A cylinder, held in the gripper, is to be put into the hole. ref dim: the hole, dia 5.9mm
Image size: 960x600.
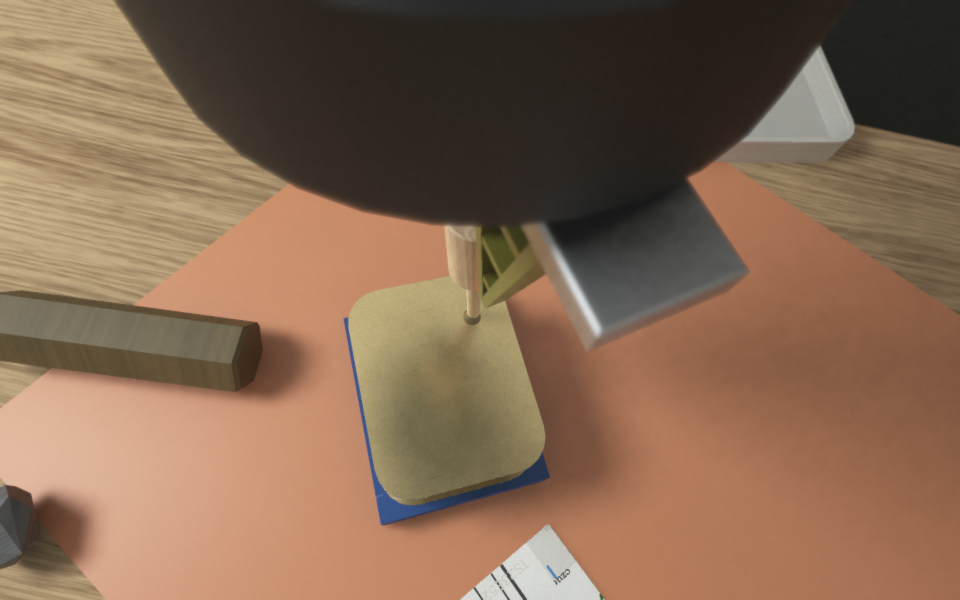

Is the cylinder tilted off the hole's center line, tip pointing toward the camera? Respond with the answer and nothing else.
No
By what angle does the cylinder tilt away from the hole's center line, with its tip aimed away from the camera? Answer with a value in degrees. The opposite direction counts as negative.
4
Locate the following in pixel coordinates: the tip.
x=473, y=312
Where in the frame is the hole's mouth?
x=472, y=316
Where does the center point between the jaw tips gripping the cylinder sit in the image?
x=474, y=261
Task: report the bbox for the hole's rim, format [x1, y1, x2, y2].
[463, 308, 480, 325]
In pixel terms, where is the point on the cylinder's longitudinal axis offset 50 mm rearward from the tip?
x=474, y=241
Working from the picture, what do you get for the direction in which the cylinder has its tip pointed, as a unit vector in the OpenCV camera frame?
[-0.02, 0.36, 0.93]
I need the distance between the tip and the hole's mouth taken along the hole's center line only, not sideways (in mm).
2.6 mm
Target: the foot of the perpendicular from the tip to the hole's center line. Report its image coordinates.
x=472, y=313
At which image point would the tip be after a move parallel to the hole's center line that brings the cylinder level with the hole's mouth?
x=472, y=315
